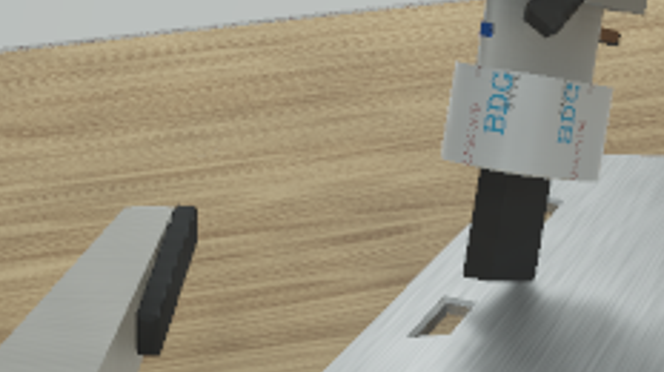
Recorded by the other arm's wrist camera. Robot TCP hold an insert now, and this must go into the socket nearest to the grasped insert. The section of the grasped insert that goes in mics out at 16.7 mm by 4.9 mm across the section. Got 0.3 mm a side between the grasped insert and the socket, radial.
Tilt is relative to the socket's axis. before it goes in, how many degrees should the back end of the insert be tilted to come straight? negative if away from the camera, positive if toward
+13°
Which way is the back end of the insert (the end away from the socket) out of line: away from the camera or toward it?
Away from the camera
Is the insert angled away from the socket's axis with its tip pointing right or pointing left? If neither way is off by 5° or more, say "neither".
Left
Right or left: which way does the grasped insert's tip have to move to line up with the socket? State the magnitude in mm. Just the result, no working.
Left, 10.5 mm
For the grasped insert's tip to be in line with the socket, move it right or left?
Left
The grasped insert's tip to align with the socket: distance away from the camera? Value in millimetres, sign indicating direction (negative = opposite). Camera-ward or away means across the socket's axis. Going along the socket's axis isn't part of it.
-9.4
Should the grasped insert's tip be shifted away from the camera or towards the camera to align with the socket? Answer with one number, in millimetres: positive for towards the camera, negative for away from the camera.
9.4
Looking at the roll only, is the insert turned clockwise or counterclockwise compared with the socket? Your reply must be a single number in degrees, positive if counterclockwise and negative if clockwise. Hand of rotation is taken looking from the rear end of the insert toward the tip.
-21
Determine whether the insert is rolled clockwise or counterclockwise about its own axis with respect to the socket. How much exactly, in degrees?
Clockwise, 21°
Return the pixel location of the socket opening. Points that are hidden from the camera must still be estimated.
(444, 317)
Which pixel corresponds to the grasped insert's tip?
(501, 279)
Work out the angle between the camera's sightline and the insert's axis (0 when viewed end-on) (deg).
83°
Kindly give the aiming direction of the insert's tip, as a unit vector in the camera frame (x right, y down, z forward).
[-0.16, 0.99, 0.02]
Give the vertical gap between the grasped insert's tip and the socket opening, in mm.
2.5 mm
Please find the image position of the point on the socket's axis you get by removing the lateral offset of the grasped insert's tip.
(443, 303)
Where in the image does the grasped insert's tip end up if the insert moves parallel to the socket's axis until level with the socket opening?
(502, 293)
